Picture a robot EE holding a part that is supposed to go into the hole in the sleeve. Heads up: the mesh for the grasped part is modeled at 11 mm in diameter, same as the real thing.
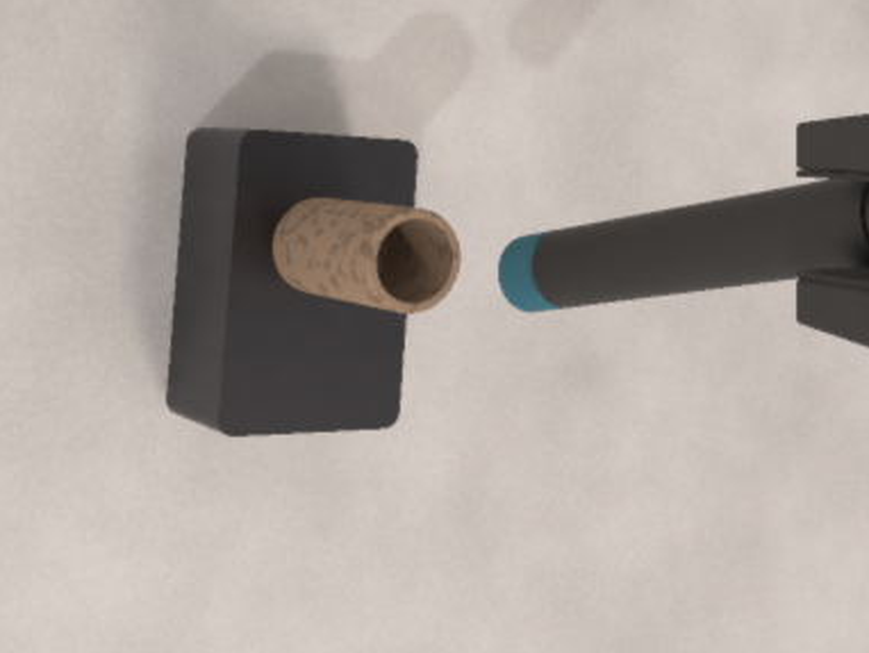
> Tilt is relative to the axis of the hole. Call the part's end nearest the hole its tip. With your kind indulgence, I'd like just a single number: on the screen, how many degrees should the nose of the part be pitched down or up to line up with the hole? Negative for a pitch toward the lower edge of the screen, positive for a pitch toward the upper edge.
+11°

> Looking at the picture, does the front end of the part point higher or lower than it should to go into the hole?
lower

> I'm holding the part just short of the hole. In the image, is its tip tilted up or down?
Down

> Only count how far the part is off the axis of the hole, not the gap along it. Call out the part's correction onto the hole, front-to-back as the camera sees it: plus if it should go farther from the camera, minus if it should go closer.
-14.1 mm

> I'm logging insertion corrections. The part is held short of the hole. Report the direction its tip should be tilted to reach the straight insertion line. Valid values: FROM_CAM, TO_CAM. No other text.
FROM_CAM

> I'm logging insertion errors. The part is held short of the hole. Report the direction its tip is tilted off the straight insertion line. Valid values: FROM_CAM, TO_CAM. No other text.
TO_CAM

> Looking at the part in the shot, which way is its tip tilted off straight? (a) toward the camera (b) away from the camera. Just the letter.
a
